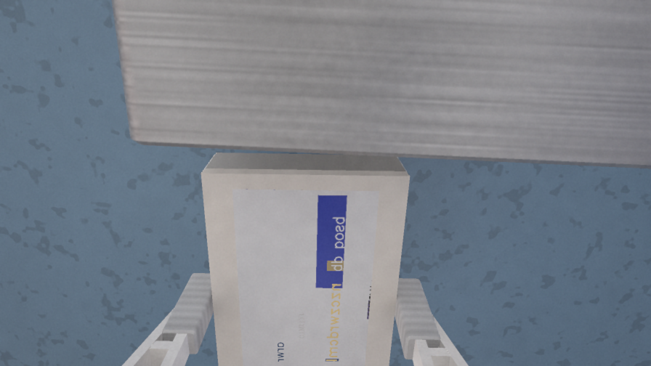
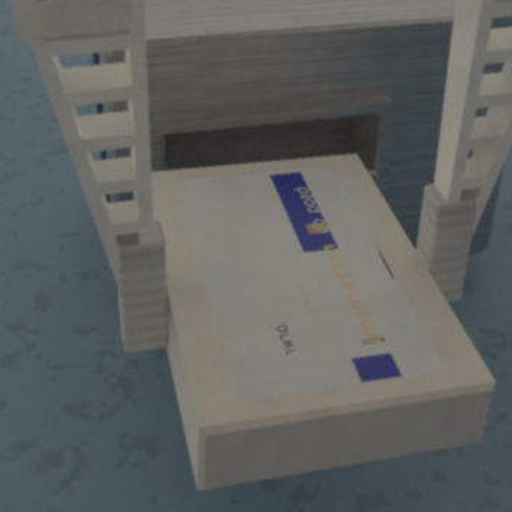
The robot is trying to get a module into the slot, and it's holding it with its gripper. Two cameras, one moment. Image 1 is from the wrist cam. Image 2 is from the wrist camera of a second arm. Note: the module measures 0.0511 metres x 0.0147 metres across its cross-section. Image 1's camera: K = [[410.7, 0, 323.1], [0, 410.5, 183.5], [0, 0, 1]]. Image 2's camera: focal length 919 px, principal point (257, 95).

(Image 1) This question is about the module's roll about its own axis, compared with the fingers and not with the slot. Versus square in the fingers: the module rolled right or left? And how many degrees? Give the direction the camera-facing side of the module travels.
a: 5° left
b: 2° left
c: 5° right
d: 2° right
d

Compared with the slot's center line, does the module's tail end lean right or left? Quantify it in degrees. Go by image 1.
1° right

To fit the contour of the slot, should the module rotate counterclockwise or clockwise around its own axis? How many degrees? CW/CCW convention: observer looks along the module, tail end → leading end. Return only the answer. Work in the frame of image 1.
2° counterclockwise

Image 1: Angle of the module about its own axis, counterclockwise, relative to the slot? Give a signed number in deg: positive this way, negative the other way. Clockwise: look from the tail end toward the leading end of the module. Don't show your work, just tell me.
-2

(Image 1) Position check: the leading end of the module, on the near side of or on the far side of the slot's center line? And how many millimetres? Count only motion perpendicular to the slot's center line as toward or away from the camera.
2 mm to the far side

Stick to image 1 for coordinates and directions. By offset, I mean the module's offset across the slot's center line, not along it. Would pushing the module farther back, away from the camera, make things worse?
Yes
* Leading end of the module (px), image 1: (306, 161)
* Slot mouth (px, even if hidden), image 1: (341, 130)
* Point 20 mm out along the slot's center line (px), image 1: (336, 203)
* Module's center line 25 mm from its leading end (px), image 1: (305, 245)
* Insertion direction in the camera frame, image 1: [0.05, -0.92, -0.38]
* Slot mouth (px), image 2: (274, 155)
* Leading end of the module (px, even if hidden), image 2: (248, 187)
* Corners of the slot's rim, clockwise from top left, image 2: (165, 137), (381, 115), (375, 172), (167, 195)
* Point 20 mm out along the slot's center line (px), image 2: (295, 204)
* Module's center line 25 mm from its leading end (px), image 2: (275, 254)
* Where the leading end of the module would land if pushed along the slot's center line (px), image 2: (240, 165)
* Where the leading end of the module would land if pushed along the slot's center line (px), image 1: (307, 126)
